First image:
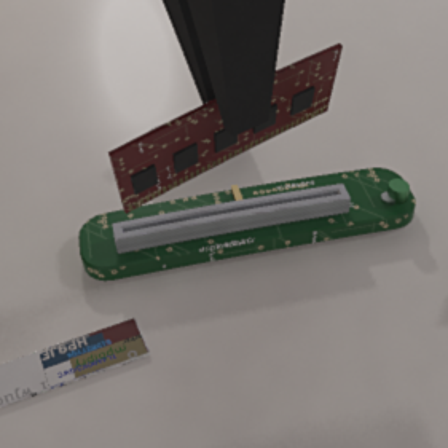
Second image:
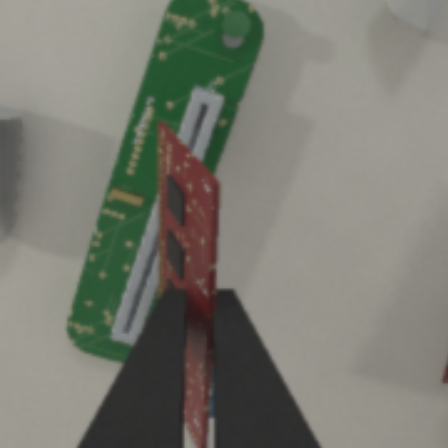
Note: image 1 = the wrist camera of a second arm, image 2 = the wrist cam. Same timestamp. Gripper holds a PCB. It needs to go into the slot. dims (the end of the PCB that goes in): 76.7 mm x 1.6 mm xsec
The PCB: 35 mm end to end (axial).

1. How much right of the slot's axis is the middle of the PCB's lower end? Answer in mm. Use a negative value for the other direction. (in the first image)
0.0
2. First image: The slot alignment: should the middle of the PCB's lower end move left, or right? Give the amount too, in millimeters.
0.0 mm
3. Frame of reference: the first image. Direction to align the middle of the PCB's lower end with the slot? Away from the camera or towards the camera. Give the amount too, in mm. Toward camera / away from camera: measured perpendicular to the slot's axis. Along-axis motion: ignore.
0.1 mm away
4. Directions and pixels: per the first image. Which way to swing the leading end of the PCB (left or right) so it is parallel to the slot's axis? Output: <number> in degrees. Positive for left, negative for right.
-3
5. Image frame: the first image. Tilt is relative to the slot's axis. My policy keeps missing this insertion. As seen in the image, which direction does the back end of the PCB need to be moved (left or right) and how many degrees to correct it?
Left, 3 degrees
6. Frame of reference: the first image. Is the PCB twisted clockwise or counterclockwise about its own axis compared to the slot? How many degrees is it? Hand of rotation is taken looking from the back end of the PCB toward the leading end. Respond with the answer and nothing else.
19° counterclockwise
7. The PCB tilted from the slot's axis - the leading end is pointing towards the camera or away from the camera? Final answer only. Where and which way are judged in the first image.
away
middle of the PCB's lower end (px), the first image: [229, 157]
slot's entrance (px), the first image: [232, 208]
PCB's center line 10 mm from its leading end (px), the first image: [230, 140]
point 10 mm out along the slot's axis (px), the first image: [231, 187]
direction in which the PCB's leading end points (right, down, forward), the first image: [0.00, 0.28, 0.96]
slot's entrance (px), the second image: [162, 228]
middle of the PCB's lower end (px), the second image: [160, 261]
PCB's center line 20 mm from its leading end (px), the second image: [186, 305]
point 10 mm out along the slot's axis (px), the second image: [161, 242]
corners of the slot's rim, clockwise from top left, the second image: [201, 108], [207, 110], [129, 332], [123, 330]
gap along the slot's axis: 22.8 mm
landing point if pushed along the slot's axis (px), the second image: [163, 228]
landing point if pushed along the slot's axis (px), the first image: [232, 209]
